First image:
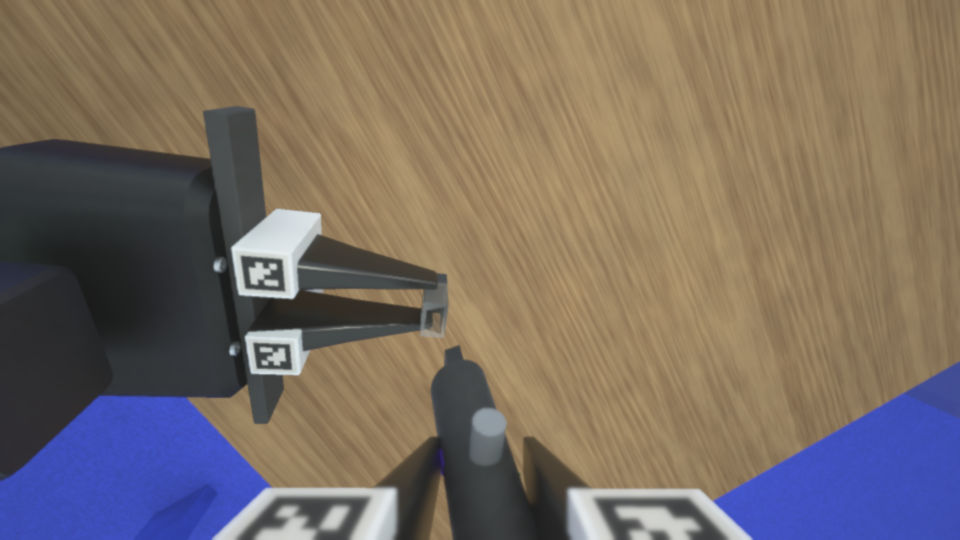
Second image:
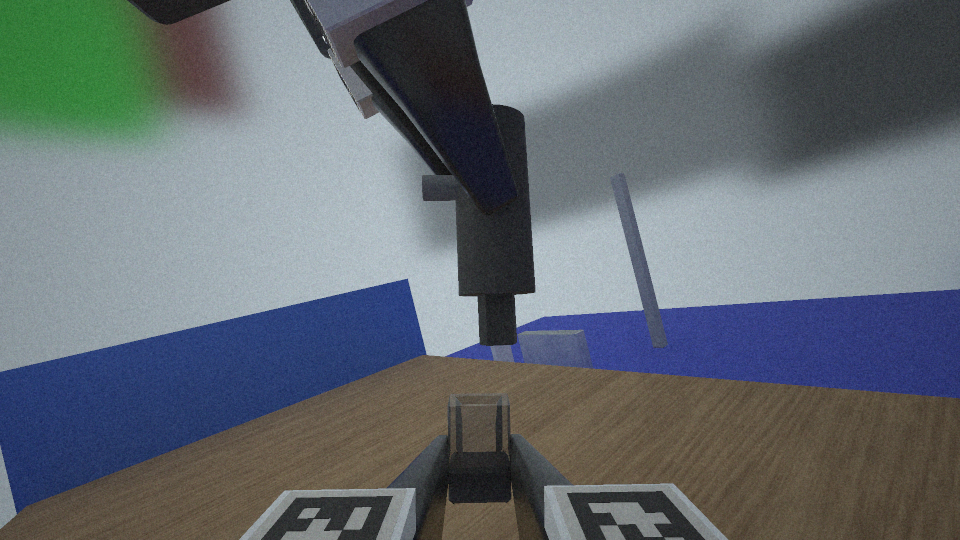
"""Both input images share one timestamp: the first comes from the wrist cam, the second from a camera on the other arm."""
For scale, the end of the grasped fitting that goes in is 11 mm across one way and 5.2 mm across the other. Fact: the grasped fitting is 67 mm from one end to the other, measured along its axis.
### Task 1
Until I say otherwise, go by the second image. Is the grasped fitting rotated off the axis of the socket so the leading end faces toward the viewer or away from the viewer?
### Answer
Toward
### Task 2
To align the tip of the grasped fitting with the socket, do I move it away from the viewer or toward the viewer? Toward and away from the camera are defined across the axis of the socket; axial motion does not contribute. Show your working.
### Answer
The second image: leading end at (499, 344), socket at (478, 399)
The first image: leading end at (451, 357), socket at (434, 320)
Let g be the gap along the axis, d the offset away from the second image's camera, and s the offset to the right in the second image
s ≈ 5.9 mm
In the second image it looks 14.5 mm out along the axis: 0.94 g + 0.33 d - 0.01 s = 14.5
In the first image it looks 6.3 mm across the axis (right is positive): 0.99 d - 0.13 s = 6.3
Solving: g = 13.0 mm, d = 7.1 mm
Answer: Toward
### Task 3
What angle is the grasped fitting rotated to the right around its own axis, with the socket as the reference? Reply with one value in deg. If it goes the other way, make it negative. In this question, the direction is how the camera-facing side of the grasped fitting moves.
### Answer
+5
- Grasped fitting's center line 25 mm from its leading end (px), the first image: (464, 412)
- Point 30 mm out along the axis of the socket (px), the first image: (433, 378)
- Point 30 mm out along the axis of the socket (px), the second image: (477, 285)
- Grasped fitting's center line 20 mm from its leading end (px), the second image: (496, 274)
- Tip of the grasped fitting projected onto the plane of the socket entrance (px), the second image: (500, 390)
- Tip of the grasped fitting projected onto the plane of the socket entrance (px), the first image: (450, 334)
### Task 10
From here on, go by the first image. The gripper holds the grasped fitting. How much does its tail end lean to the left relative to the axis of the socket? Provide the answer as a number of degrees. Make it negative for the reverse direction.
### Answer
-7
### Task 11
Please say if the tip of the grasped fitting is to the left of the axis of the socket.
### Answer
No
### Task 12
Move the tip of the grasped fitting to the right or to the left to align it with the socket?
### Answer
Left
